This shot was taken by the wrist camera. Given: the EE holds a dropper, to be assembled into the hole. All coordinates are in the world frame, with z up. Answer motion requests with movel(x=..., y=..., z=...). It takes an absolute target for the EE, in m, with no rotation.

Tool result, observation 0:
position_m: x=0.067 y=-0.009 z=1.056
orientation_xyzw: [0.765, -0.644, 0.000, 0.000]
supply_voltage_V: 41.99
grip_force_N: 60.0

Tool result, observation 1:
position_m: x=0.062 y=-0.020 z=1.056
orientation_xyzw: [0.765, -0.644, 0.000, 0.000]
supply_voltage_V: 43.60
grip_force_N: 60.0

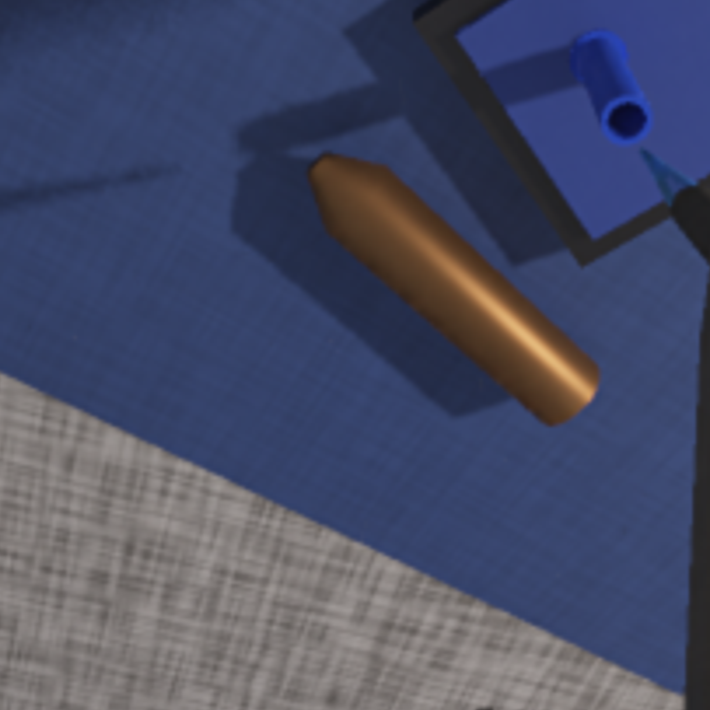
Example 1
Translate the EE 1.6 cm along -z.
movel(x=0.062, y=-0.020, z=1.040)
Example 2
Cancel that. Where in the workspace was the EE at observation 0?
x=0.067 y=-0.009 z=1.056
